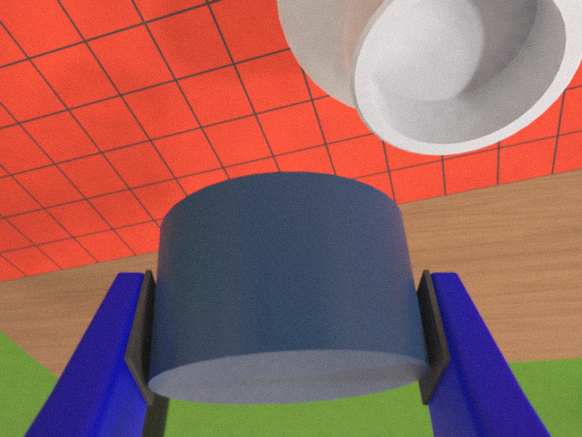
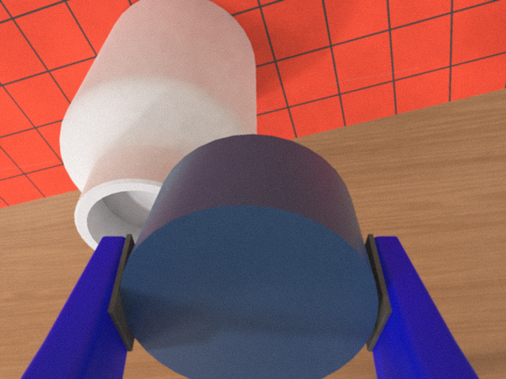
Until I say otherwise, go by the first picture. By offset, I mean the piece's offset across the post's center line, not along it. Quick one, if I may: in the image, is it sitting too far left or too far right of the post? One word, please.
left

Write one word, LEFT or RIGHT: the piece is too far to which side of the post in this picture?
LEFT

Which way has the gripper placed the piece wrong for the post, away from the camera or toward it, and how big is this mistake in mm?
Away from the camera, 16.6 mm.

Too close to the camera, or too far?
Too far.

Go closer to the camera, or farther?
Closer.

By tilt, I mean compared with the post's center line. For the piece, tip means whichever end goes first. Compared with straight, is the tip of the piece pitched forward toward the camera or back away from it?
The tip is pitched forward toward the camera.

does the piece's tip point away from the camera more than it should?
no
